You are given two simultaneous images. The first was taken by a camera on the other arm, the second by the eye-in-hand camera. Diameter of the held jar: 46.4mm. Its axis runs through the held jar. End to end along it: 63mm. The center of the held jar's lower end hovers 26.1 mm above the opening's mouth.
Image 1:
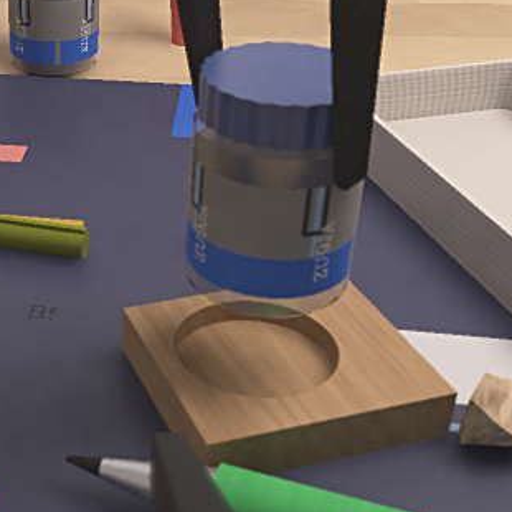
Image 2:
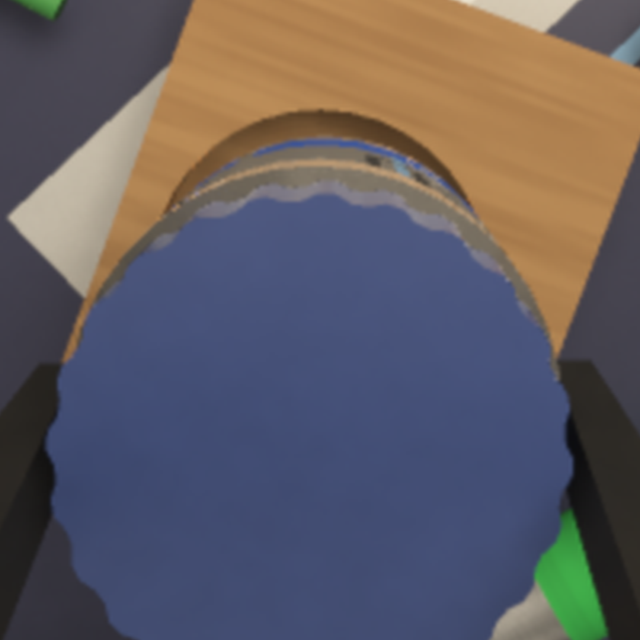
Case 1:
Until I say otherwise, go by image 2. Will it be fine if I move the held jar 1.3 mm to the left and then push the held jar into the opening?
Yes. It's already straight, so go ahead.
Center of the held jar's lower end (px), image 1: [264, 276]
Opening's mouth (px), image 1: [255, 346]
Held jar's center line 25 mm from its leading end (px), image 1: [272, 200]
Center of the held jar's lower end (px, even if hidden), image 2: [325, 316]
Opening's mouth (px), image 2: [319, 278]
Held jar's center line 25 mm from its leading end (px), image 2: [320, 357]
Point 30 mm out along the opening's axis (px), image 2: [314, 316]
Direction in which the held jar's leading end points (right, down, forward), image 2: [-0.03, -0.05, 1.00]
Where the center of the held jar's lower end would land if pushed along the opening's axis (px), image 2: [328, 283]
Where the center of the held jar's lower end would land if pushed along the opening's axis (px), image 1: [257, 349]
